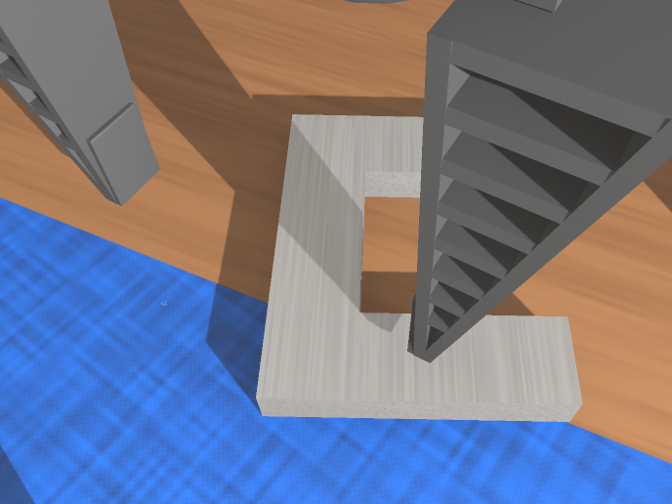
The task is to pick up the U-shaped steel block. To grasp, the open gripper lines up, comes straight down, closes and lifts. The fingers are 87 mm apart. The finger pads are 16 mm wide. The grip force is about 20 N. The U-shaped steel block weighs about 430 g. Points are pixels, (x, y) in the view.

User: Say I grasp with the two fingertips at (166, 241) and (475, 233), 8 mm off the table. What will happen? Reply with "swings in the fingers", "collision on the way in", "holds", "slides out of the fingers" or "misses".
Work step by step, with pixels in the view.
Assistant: Way in: clear.
The fingers overlap it by 4 mm from their tips.
Width at the pads: 23 mm
Once gripped, the pads press on it head-on.
Weight: about 430 g
Center of mass: (392, 249), 20 mm horizontally from the middle of where it's gripped
The pads can hold that.
Answer: holds
